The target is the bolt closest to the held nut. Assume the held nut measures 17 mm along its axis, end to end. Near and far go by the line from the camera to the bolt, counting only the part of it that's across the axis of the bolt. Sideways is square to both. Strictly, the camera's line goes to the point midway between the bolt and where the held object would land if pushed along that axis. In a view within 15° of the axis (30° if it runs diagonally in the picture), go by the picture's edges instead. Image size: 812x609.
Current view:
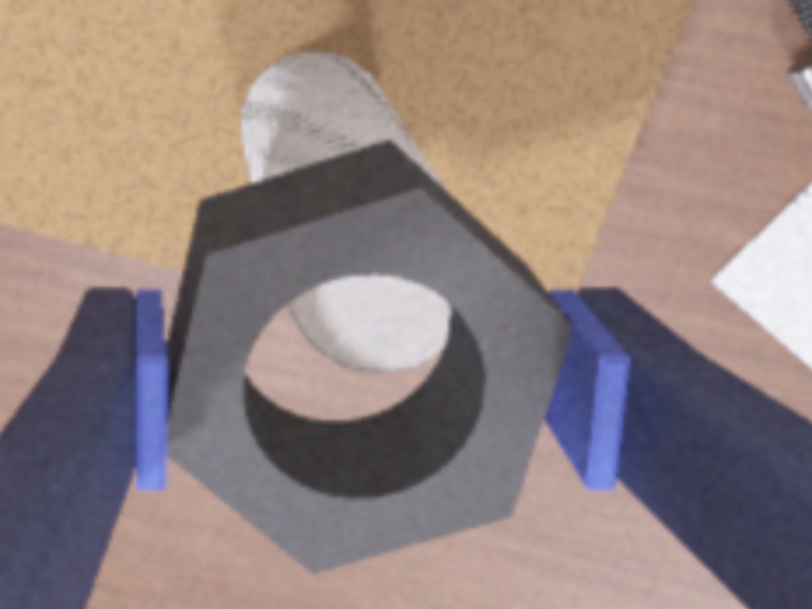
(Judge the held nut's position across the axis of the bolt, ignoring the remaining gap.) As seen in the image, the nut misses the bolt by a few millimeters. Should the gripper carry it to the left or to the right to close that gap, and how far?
To the right, 5.3 mm

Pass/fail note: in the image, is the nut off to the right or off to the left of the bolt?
Off to the left

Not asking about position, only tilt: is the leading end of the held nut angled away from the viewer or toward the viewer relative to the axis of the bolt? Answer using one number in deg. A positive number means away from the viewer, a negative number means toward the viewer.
0

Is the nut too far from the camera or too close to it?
Too far from the camera, by 1.1 mm.

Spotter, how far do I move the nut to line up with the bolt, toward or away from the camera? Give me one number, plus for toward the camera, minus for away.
+1.1 mm

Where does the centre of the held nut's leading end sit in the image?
(340, 321)

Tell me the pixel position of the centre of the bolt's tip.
(385, 283)

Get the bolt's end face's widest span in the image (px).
188

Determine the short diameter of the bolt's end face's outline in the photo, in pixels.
173

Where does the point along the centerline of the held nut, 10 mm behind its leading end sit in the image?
(353, 359)

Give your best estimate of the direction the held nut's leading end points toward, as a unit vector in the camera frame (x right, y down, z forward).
[0.00, -0.35, 0.94]

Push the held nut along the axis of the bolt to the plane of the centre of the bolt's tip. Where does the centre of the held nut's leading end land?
(337, 313)

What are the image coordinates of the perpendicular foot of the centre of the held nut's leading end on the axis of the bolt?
(388, 290)

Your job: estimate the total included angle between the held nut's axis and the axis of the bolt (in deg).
0
